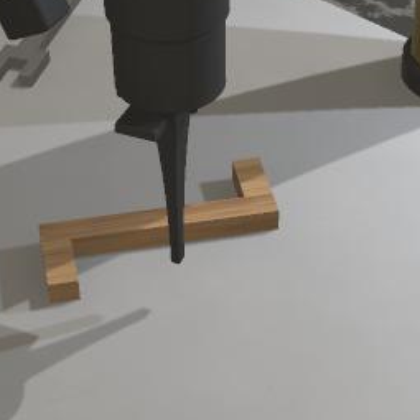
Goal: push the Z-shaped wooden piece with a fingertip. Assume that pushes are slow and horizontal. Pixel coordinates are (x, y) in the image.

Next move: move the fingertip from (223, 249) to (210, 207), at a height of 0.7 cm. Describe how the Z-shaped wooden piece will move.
It slides, and turns counterclockwise by about 15° (seen from above).
